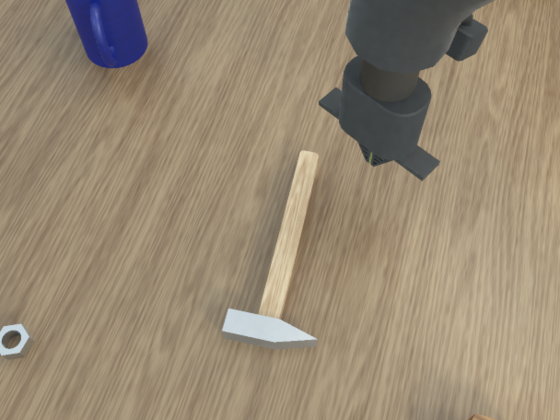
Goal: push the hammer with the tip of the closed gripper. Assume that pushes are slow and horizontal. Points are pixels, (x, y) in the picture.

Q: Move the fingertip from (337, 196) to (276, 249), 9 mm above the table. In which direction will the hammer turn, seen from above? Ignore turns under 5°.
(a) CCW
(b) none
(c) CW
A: a
